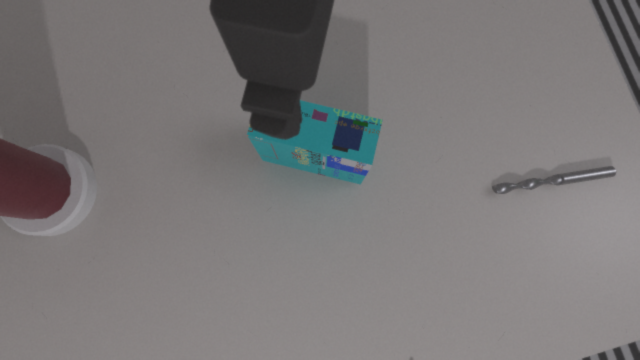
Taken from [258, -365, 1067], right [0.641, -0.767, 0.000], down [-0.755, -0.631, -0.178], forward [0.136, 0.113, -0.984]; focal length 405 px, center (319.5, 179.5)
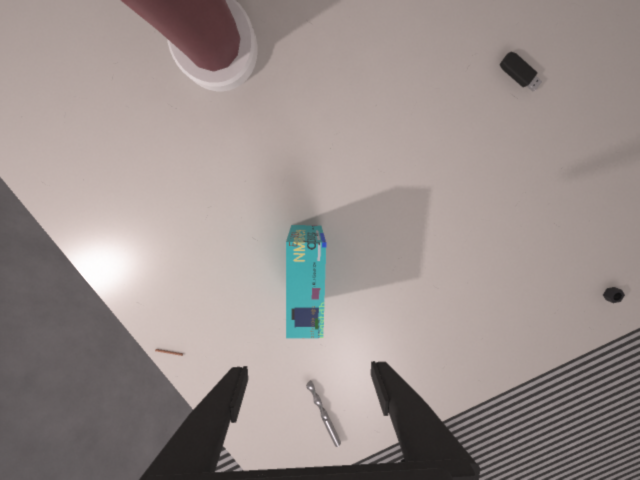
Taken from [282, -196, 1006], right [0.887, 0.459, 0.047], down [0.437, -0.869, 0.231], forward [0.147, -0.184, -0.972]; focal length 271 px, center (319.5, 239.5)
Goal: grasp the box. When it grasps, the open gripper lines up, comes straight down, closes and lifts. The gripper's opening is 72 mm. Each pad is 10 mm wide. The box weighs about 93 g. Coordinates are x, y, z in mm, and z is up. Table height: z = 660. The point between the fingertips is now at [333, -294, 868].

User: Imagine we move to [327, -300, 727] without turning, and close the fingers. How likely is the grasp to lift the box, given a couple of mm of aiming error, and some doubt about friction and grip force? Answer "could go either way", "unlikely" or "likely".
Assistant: likely

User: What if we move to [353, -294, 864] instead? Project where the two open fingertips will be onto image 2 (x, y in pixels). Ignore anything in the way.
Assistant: [278, 379] and [395, 374]

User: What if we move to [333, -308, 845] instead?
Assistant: [246, 364] and [352, 360]

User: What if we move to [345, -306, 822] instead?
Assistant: [269, 347] and [362, 344]

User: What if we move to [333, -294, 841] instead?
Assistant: [256, 344] and [361, 341]
